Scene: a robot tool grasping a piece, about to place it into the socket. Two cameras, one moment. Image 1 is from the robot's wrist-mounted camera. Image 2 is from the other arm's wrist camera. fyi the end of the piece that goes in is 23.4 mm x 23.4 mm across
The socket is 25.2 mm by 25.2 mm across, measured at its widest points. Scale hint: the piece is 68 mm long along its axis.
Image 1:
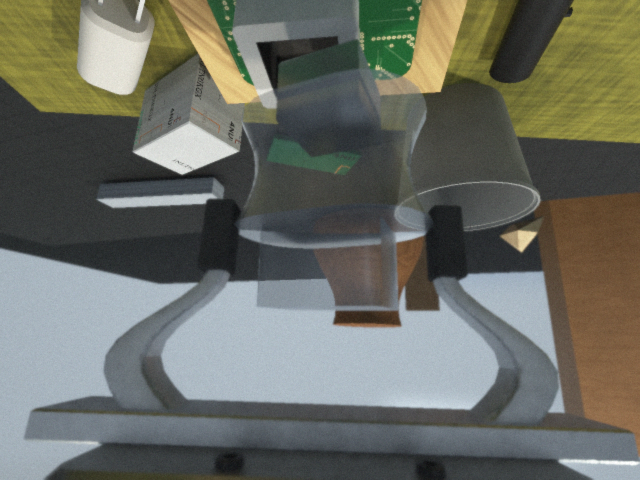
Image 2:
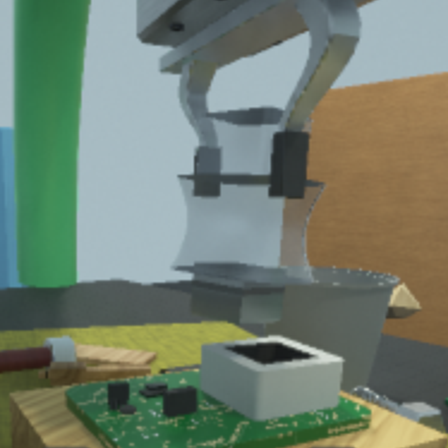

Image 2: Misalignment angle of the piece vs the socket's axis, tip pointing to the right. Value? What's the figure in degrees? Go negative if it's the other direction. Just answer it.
-2.4
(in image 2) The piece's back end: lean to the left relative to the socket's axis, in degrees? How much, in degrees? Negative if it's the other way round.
-2.4
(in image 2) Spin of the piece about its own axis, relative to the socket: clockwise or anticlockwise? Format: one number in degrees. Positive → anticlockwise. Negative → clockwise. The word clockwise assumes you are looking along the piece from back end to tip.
15.8
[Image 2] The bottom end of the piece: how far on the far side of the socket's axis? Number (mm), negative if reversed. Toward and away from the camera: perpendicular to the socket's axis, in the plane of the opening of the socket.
3.6
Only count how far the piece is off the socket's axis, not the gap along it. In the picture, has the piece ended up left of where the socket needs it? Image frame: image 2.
Yes
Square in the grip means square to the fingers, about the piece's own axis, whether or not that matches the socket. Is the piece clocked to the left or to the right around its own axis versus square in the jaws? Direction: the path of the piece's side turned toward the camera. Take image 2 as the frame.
Right
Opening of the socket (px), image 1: [303, 70]
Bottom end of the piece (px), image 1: [332, 76]
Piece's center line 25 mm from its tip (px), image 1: [331, 153]
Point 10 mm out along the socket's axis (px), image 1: [301, 95]
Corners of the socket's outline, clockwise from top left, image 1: [255, 42], [337, 35], [342, 93], [275, 97]
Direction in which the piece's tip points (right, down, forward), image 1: [0.02, -0.97, 0.23]
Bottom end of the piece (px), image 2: [235, 317]
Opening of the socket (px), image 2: [270, 352]
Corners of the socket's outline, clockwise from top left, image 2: [221, 347], [276, 340], [321, 357], [262, 365]
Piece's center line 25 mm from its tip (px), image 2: [242, 248]
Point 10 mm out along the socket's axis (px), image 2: [272, 324]
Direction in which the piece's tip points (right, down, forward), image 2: [-0.08, 0.97, 0.23]
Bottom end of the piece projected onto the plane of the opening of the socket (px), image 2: [233, 347]
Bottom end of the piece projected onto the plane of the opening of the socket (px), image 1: [333, 47]
